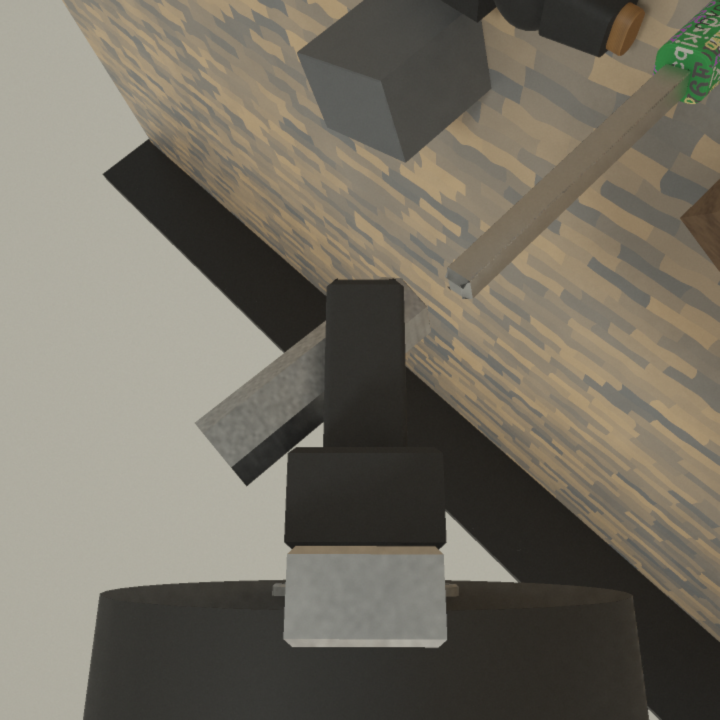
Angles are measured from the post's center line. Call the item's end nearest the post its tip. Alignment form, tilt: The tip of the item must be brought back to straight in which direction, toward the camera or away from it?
The tip must be brought back 5° toward the camera.
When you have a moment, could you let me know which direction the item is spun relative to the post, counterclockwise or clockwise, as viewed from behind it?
Counterclockwise
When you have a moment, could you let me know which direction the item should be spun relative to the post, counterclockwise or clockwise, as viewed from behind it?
Clockwise
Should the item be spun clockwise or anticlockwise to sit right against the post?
clockwise
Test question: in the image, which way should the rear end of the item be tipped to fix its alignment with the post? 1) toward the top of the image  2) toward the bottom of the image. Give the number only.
2
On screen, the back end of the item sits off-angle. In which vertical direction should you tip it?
Down
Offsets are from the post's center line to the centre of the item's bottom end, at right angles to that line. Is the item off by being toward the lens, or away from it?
Toward the lens, 2.5 mm.
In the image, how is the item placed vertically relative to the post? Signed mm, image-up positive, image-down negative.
+4.3 mm
